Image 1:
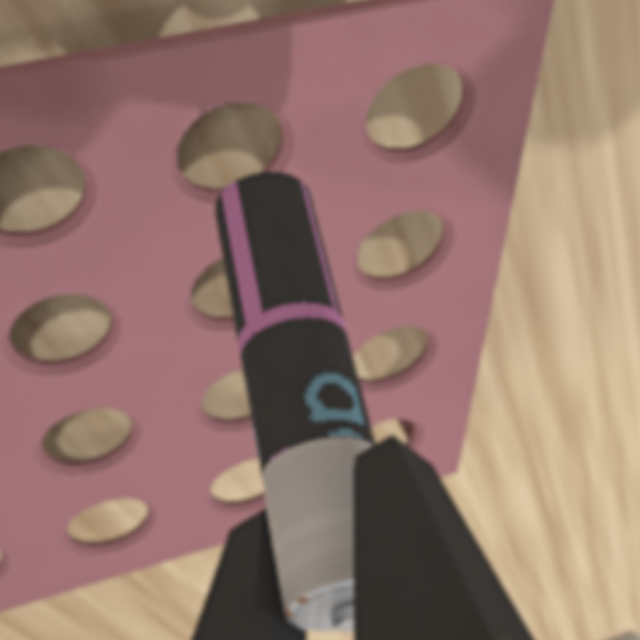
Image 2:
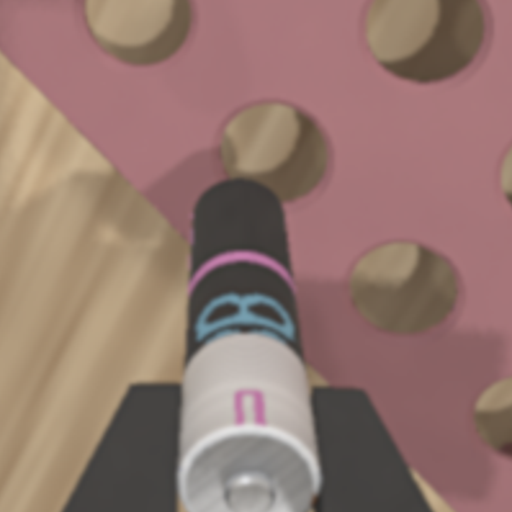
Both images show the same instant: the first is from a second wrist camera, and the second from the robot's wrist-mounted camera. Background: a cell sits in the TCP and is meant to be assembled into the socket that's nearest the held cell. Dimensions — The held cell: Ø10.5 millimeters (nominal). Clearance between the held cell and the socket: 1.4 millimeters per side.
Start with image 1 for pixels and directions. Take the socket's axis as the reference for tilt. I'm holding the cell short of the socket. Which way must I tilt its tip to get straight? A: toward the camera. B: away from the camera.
B
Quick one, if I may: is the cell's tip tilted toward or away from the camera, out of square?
Toward
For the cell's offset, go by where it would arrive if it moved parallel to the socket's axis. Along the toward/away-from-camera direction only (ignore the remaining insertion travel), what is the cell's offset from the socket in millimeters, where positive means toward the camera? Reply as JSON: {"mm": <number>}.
{"mm": 3.2}
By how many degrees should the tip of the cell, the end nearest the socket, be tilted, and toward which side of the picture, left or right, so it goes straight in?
10° to the left
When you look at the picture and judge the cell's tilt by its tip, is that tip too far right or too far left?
The tip is too far right.
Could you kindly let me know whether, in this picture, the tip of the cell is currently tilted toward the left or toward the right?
The tip is tilted toward the right.
